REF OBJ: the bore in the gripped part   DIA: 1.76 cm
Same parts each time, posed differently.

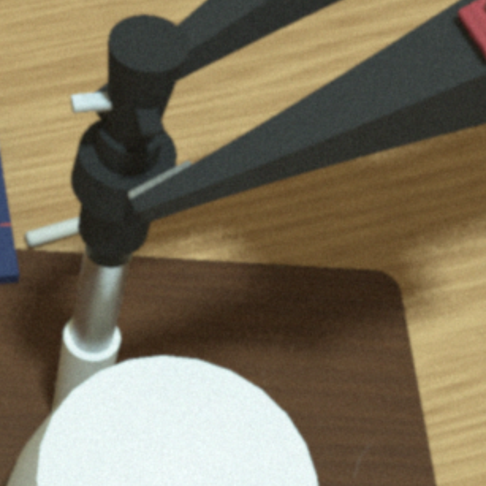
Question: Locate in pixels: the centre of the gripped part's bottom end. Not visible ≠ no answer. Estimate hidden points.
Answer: (112, 228)

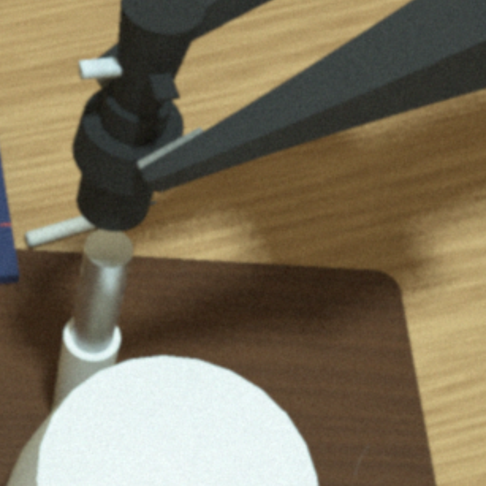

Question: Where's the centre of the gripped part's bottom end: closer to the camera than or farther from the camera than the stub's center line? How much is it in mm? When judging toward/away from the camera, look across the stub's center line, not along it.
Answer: closer, 0.8 mm

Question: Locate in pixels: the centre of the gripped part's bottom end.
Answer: (112, 203)
